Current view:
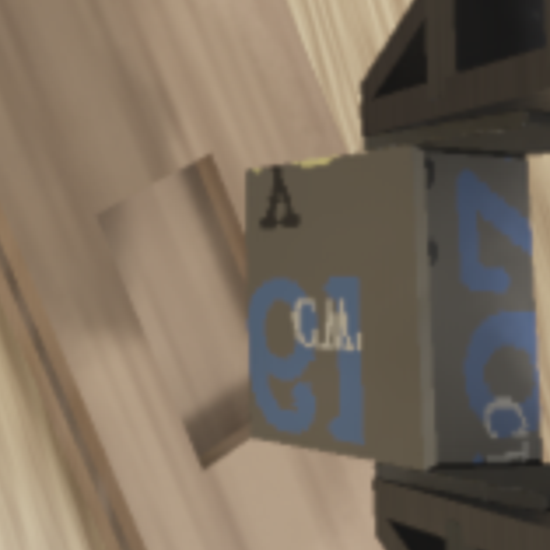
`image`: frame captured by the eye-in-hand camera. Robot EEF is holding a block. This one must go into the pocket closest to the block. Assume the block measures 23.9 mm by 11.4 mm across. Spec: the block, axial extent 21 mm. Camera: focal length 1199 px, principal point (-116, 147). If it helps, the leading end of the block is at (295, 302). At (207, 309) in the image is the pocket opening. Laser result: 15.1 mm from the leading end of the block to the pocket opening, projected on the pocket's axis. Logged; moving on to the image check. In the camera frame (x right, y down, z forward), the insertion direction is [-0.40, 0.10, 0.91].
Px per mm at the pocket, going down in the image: 9.7
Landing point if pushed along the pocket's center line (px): (191, 300)
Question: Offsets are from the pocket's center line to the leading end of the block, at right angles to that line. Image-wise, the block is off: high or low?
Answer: High
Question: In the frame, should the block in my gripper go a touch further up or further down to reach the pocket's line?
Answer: down
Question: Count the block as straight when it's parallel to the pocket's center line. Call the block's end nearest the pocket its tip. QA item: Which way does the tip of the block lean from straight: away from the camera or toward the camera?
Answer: The tip leans 3° away from the camera.
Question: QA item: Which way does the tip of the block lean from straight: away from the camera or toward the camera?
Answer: The tip leans 3° away from the camera.
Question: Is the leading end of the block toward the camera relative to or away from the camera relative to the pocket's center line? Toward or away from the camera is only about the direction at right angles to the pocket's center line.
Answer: Toward
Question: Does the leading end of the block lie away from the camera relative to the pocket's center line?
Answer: No
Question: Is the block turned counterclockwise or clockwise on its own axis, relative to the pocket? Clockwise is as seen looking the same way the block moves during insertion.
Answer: Clockwise
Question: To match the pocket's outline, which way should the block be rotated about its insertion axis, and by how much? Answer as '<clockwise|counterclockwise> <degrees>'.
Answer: counterclockwise 27
